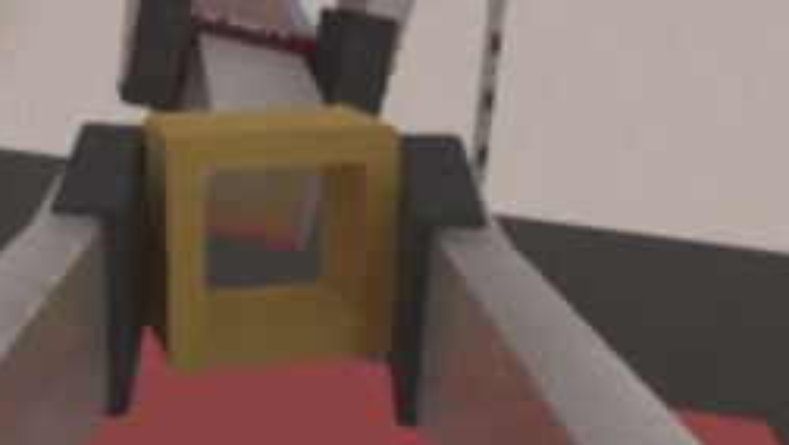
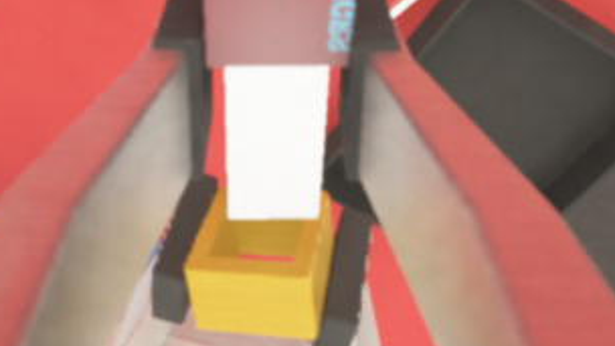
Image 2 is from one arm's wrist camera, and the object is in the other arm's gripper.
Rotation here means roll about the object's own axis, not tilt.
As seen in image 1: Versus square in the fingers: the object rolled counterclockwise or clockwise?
counterclockwise

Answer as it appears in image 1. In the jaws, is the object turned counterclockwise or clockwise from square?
counterclockwise
